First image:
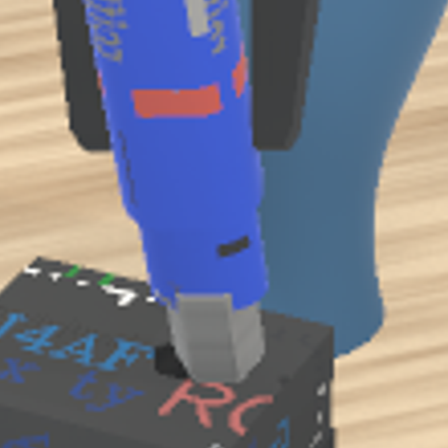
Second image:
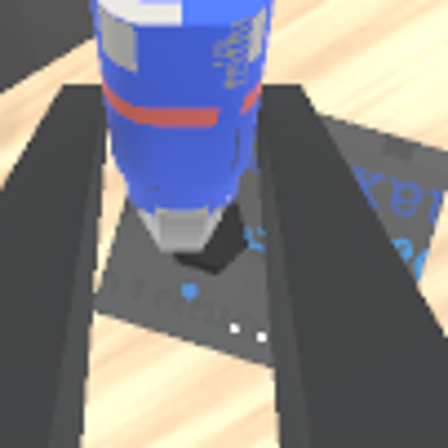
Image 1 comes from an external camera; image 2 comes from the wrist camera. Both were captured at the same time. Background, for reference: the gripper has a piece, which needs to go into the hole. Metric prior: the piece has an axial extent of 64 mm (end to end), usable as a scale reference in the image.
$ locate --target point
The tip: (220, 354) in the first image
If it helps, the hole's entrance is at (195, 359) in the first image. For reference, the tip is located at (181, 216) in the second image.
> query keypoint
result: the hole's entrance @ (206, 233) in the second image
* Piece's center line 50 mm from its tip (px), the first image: (166, 35)
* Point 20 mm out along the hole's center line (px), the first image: (197, 202)
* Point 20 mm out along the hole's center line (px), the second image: (195, 239)
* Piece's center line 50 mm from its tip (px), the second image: (182, 39)
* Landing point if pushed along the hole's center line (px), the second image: (182, 216)
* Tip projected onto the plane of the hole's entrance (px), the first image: (220, 370)
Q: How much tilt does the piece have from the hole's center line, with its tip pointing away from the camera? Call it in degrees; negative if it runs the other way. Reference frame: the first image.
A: 19
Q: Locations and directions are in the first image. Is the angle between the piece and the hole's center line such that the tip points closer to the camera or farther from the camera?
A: Farther
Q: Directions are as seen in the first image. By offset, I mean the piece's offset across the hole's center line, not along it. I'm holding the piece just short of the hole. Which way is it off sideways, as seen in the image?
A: Right.
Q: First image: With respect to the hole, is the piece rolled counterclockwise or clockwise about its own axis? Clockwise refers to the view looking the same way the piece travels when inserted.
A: Counterclockwise
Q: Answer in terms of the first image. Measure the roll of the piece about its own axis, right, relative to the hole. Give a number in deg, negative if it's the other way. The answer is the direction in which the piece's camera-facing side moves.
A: 18
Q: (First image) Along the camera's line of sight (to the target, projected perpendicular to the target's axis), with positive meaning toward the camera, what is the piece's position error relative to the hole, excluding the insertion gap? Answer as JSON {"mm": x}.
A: {"mm": 2.4}
